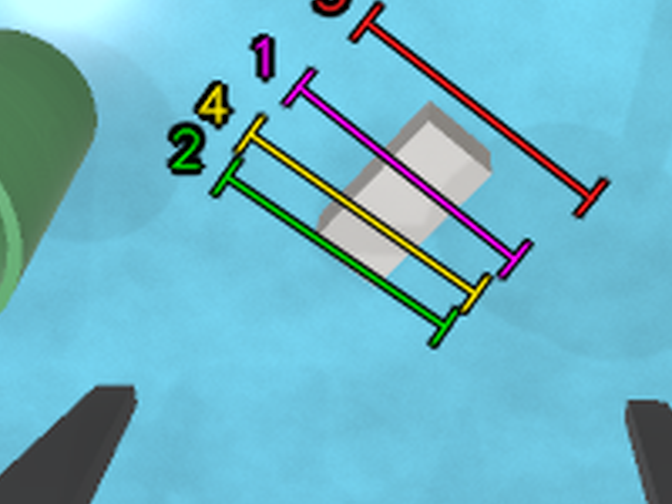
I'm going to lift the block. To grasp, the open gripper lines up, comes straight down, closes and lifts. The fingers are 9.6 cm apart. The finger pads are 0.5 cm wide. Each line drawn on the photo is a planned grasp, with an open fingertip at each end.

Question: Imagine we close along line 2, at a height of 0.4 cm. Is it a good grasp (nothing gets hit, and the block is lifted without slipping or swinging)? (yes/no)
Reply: no
